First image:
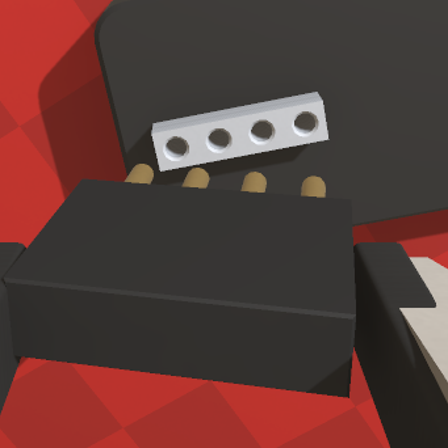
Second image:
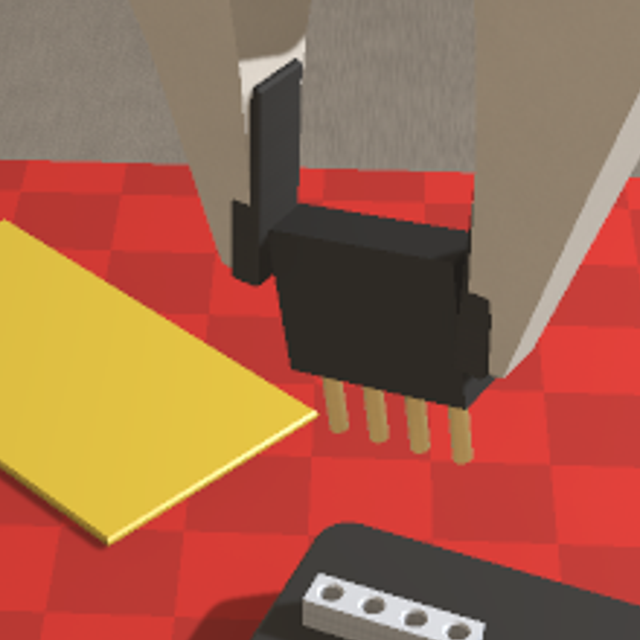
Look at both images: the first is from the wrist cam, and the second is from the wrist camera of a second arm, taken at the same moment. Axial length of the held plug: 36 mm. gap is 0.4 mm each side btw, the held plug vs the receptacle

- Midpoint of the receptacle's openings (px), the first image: (240, 136)
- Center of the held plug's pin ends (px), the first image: (226, 180)
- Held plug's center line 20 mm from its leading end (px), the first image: (201, 251)
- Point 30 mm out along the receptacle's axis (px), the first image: (254, 203)
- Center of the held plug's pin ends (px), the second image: (399, 442)
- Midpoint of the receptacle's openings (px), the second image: (393, 611)
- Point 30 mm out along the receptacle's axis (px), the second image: (406, 473)
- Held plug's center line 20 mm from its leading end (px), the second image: (385, 331)
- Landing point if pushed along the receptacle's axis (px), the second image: (386, 588)
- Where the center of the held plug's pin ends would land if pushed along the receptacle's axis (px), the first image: (217, 114)
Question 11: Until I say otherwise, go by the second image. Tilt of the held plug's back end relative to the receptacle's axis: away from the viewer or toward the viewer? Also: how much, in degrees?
3° away
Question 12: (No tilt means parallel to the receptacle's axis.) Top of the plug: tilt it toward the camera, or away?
Toward
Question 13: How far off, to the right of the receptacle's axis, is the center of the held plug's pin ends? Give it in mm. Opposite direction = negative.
-1.6
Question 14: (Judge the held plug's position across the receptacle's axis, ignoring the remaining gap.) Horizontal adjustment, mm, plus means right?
1.6 mm
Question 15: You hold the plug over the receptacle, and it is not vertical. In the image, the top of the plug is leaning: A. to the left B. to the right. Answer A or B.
A
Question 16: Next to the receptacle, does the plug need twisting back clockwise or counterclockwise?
counterclockwise
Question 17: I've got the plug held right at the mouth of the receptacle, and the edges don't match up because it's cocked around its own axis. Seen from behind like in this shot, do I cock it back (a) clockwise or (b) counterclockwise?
b
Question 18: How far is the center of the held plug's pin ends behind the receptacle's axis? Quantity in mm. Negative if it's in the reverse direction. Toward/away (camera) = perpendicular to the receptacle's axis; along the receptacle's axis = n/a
5.7
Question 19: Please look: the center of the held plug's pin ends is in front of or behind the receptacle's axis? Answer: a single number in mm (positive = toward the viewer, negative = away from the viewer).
-5.7
